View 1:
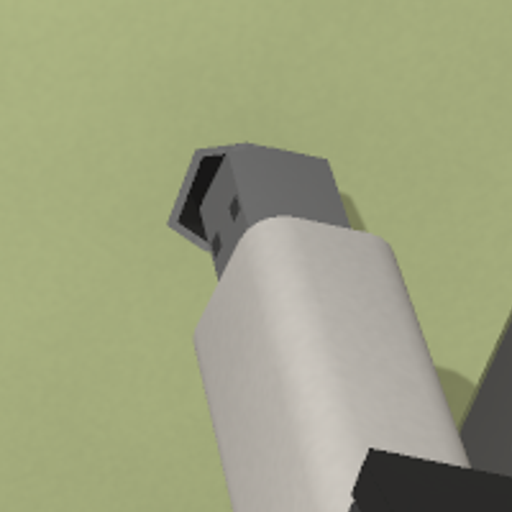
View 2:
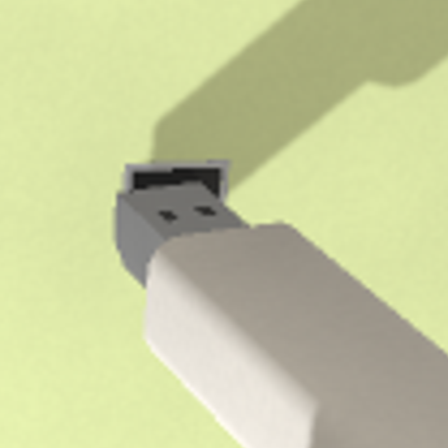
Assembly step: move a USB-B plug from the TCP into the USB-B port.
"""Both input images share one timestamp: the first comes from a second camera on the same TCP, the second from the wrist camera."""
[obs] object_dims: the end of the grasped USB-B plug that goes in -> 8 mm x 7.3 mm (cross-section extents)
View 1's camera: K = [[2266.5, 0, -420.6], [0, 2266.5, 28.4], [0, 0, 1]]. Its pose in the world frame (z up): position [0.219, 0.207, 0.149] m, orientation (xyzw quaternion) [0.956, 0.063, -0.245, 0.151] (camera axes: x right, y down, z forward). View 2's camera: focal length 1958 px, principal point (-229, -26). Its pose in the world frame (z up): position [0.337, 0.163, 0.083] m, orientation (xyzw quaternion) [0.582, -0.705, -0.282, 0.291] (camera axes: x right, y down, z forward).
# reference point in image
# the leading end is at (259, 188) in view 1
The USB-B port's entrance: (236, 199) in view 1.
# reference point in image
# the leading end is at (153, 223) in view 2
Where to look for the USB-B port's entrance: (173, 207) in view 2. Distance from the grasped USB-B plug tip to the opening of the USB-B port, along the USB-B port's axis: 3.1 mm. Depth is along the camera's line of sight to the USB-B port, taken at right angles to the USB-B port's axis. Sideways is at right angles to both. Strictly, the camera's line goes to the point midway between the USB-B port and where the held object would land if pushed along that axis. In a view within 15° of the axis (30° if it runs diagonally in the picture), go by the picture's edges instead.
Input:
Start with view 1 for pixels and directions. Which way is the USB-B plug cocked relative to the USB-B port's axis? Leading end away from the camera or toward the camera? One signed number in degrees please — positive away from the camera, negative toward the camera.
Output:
-8

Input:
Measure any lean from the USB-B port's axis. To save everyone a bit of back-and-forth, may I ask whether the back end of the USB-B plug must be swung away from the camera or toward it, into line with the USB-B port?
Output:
Toward

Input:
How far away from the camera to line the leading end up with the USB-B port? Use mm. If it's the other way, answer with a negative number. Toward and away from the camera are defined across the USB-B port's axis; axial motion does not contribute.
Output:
2

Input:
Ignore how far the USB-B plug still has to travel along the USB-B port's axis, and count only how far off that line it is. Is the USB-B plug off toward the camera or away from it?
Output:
toward

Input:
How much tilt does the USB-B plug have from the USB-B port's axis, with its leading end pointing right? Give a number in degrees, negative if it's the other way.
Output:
7
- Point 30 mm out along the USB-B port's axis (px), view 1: (351, 422)
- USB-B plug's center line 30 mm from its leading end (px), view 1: (345, 481)
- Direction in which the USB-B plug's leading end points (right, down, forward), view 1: [0.06, -0.57, 0.82]
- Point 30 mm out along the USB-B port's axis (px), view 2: (289, 378)
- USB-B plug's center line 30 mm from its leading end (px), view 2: (337, 396)
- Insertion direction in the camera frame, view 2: [-0.10, -0.32, 0.94]
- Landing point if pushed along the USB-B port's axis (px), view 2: (144, 208)
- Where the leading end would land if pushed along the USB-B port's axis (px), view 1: (248, 168)

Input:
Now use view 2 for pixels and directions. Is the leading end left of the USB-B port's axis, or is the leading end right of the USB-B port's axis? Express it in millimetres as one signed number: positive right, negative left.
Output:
-2

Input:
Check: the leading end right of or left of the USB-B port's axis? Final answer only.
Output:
Left
